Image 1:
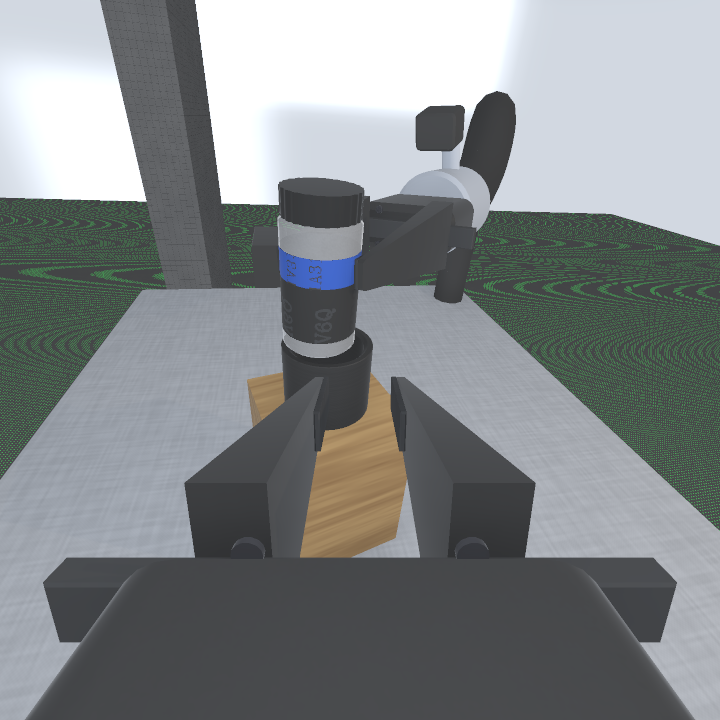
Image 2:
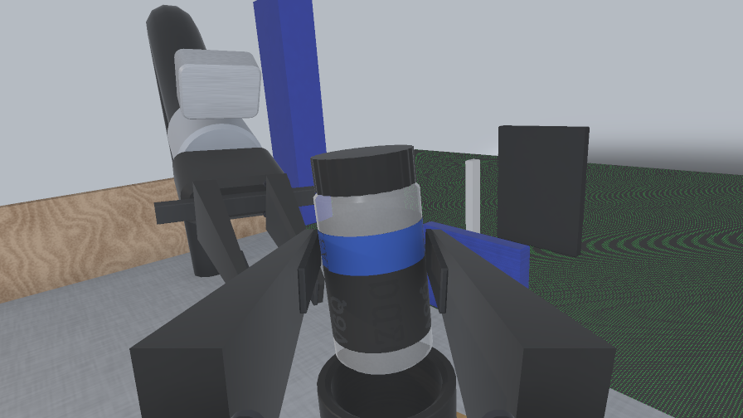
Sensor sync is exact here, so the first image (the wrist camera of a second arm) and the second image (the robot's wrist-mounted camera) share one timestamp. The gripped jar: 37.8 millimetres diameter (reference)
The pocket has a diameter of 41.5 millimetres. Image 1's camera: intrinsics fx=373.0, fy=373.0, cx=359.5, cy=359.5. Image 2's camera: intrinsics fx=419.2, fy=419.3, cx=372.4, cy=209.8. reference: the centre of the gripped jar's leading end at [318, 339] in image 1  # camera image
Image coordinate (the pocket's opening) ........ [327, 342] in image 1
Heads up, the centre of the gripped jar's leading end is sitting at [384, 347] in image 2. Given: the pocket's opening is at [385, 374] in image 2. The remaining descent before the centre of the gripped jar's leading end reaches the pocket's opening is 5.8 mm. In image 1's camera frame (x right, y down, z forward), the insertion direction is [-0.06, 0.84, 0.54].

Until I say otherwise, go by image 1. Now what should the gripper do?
Tilt the gripped jar's top 3 degrees farther from the camera, pivoting on its leading end. Shift the gripped jar 4.7 mm right and 7.4 mm farther from the camera. Then guide it straight in.
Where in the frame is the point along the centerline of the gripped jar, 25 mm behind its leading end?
[319, 297]
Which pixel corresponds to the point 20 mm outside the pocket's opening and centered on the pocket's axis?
[328, 309]
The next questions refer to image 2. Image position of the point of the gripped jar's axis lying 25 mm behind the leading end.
[377, 288]
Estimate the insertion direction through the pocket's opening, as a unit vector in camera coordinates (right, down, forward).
[0.07, 0.96, 0.27]
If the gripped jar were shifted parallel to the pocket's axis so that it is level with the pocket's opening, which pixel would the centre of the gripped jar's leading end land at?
[385, 360]
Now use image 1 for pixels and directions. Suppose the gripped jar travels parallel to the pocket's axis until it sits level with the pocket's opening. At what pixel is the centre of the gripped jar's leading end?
[318, 348]
